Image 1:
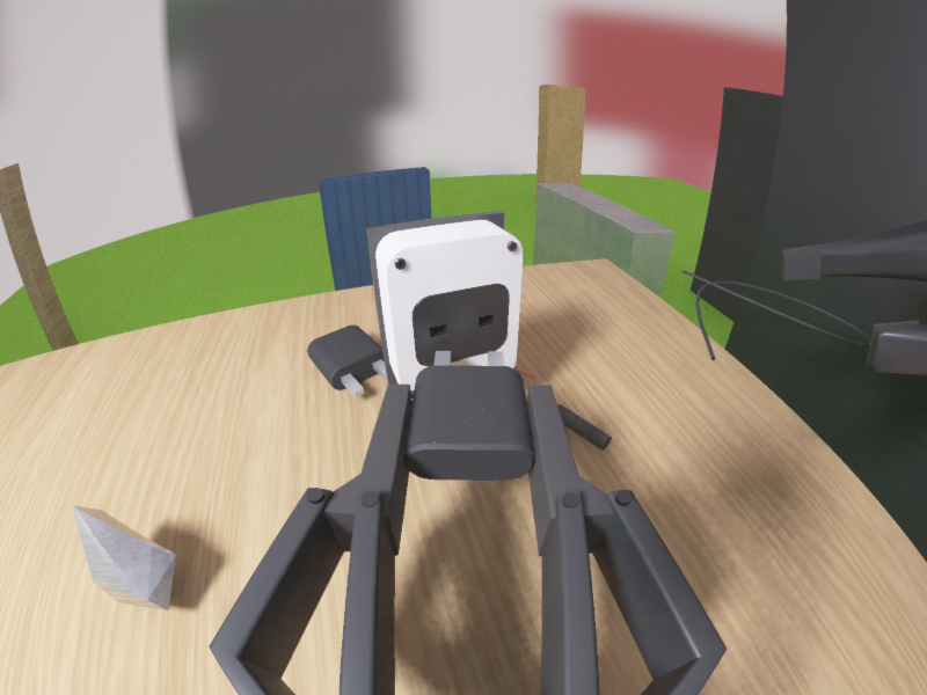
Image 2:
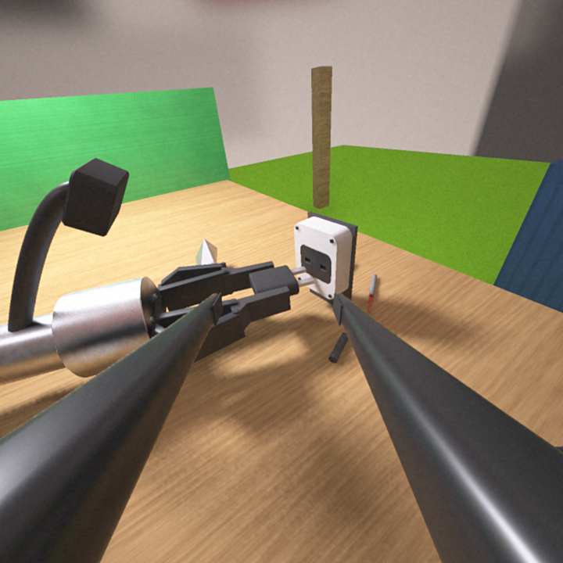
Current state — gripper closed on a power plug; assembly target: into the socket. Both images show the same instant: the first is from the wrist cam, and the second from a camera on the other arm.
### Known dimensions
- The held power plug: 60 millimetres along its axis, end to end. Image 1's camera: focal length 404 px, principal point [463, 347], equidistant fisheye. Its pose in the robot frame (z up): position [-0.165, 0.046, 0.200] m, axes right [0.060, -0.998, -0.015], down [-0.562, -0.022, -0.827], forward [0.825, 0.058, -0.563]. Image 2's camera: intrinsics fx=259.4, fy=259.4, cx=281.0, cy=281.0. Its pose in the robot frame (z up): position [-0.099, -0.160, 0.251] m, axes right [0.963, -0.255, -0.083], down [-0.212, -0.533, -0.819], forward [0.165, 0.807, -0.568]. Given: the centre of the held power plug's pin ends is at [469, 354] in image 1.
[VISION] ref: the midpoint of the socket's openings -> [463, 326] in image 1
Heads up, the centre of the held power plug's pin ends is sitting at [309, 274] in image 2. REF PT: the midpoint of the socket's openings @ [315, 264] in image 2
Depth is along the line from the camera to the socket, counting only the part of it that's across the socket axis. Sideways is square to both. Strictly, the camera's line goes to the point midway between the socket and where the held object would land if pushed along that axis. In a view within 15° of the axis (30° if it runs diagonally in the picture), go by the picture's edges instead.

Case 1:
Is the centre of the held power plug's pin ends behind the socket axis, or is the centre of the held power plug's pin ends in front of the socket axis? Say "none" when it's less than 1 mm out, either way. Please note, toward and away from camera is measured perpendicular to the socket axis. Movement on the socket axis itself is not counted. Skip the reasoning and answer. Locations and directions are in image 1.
Behind
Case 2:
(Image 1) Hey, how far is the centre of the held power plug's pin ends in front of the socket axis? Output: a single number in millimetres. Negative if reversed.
-7.7
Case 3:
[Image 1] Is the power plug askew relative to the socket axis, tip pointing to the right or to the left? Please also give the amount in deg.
19 degrees right
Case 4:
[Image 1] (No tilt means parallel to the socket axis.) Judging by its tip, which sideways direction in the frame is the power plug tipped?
Right
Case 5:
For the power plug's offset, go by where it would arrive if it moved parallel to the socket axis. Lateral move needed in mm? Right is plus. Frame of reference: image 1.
5.0 mm
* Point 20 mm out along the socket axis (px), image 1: [482, 351]
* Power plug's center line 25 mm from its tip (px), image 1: [469, 393]
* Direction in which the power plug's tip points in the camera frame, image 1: [0.01, -0.56, 0.83]
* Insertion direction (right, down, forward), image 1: [-0.37, -0.52, 0.77]
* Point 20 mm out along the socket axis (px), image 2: [301, 271]
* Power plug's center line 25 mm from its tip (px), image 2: [286, 280]
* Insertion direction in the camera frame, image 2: [0.77, -0.42, 0.49]
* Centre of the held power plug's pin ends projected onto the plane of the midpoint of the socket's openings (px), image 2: [314, 271]
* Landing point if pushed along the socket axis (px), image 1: [462, 344]
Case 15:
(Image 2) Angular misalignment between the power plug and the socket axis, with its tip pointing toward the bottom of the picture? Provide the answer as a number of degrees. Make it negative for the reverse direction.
+14
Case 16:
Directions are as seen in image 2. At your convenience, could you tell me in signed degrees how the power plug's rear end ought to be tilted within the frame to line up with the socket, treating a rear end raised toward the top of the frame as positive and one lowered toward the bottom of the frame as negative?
-14°
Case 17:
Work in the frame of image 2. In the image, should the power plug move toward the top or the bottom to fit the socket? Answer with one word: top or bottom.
top
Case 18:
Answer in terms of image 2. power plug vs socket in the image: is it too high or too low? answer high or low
low
